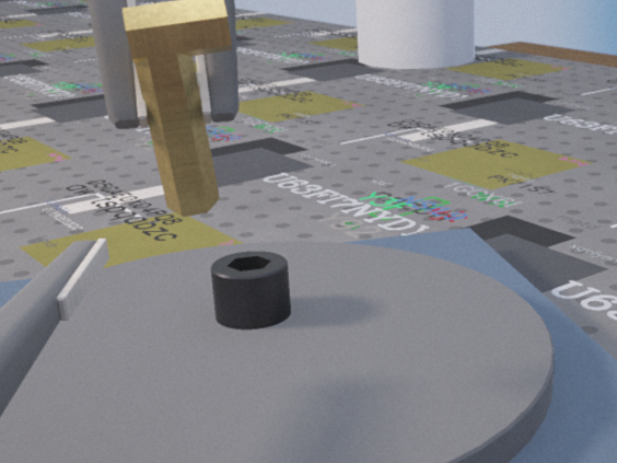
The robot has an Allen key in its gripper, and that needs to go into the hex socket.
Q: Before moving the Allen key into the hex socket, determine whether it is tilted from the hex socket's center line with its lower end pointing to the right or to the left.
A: Right

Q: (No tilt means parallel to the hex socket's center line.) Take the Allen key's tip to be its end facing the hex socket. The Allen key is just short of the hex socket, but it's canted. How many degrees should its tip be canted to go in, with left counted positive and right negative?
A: +5°
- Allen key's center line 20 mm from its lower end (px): (172, 101)
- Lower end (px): (194, 206)

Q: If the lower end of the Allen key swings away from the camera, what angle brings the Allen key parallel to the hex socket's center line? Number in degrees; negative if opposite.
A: -11
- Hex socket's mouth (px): (249, 263)

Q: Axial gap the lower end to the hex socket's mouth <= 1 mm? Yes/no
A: No
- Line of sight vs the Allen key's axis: 63°

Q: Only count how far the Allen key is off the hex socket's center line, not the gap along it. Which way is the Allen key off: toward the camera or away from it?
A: Toward the camera, 34.3 mm.

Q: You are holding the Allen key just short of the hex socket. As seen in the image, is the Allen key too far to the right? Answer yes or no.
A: No

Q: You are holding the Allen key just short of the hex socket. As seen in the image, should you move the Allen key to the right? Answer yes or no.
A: Yes
